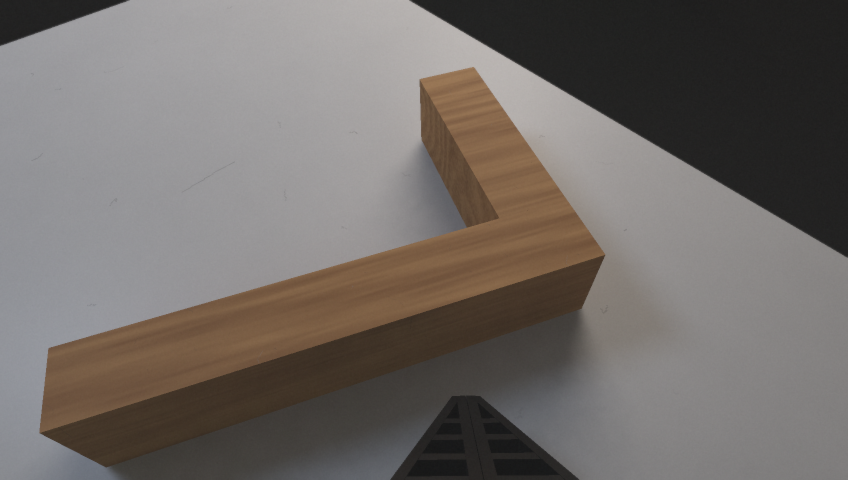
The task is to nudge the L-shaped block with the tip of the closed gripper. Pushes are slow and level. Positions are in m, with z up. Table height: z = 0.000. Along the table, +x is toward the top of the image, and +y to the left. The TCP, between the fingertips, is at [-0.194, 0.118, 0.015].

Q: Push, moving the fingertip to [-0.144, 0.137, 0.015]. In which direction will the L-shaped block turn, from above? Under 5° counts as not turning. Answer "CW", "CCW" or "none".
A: none
